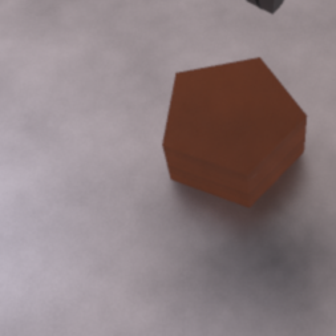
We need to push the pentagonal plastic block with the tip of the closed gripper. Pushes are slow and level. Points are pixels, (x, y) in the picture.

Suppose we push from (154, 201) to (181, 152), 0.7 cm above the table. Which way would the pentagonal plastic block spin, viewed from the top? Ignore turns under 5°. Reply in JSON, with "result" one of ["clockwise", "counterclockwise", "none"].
{"result": "clockwise"}
